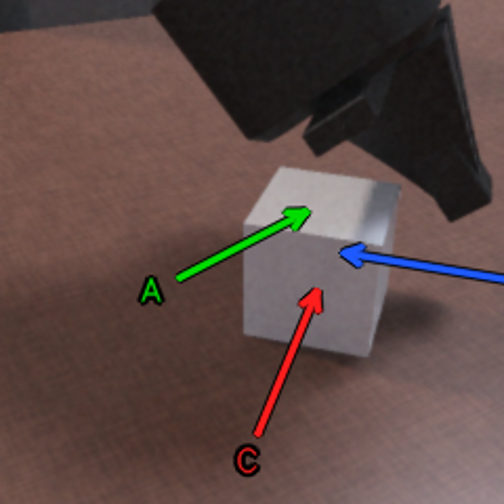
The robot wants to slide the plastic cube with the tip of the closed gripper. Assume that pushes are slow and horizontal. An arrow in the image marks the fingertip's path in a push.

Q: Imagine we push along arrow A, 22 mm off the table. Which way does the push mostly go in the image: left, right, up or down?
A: right

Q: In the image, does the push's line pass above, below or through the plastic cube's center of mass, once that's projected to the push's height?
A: Above it

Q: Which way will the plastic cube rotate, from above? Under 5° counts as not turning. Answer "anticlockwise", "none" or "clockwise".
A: clockwise
